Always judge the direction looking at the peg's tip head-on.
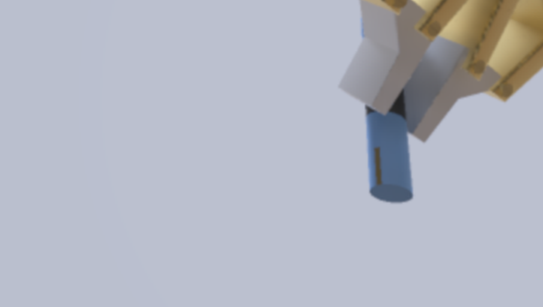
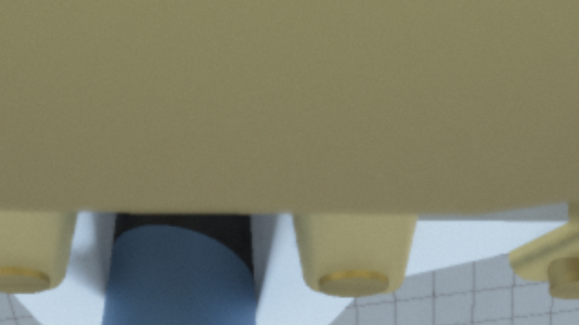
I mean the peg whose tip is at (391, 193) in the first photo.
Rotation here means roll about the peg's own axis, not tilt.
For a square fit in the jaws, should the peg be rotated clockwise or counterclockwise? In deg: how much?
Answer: clockwise, 24°
